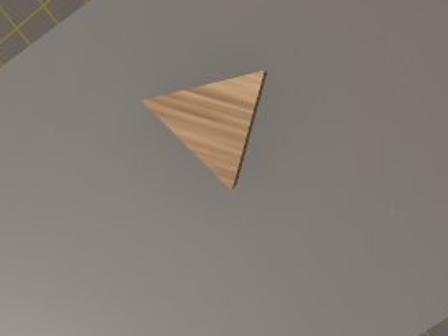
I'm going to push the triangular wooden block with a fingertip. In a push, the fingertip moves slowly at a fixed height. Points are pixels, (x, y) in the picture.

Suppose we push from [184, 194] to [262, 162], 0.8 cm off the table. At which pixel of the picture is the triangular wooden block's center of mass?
[215, 120]

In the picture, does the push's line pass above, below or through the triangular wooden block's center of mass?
Below it

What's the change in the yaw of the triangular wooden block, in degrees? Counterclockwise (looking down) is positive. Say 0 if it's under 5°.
46
